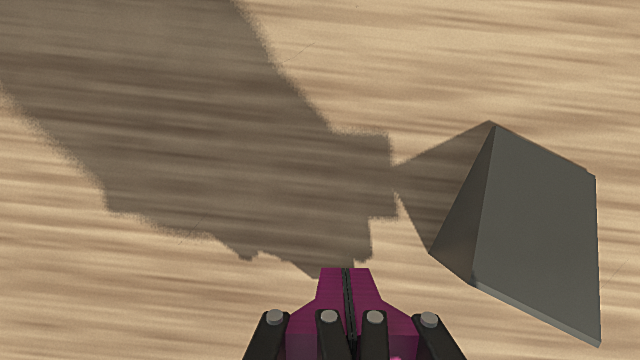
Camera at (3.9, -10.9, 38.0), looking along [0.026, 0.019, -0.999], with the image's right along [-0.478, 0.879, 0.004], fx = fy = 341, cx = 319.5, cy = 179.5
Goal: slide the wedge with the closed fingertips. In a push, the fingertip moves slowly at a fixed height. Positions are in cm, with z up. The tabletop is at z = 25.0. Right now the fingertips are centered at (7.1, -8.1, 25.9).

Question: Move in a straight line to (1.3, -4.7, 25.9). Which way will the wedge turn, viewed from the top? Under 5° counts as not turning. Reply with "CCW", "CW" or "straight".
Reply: CW
